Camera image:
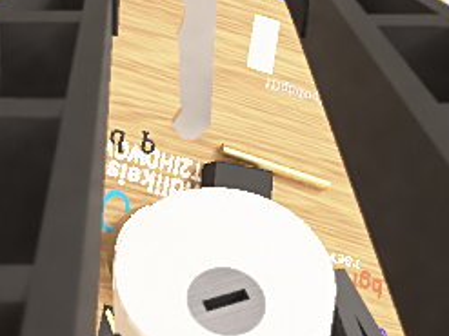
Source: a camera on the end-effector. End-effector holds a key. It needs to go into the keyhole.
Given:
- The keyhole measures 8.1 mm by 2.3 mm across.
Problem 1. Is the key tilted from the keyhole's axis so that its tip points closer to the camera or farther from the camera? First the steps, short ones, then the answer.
Tip at (188, 136)
20 mm back along its center line: (192, 39)
If it were straight, that would be at (190, 48)
The difference has a component of 9.3 px farther from the camera
At about 3.3 px/mm, that's 9.3 / 3.3 = 2.8 mm
Its rear end leans asin(2.8 / 20) = 8° that way, so its tip points closer to the camera
=> Closer

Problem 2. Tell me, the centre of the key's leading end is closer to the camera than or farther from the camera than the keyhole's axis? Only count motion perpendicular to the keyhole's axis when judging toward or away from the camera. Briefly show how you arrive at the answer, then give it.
Tip at (188, 136), keyhole at (226, 300)
Gap along the axis ≈ 17.9 mm
Pushed straight in, it lands at (187, 206)
Its miss has a component of 89.8 px farther from the camera
Scale that way ≈ 4.41 px/mm
Offset = 89.8 / 4.41 = 20.4 mm
=> Farther

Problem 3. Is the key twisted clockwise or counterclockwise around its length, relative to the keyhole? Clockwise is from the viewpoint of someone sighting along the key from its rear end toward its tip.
Clockwise

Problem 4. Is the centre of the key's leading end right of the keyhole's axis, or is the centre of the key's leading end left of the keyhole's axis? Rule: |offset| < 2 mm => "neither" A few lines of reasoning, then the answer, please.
Tip at (188, 136), keyhole at (226, 300)
Gap along the axis ≈ 17.9 mm
Pushed straight in, it lands at (187, 206)
Its miss has a component of 42.0 px left
Scale that way ≈ 5.46 px/mm
Offset = 42.0 / 5.46 = 7.7 mm
=> Left
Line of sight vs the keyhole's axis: 38°
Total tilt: 8°
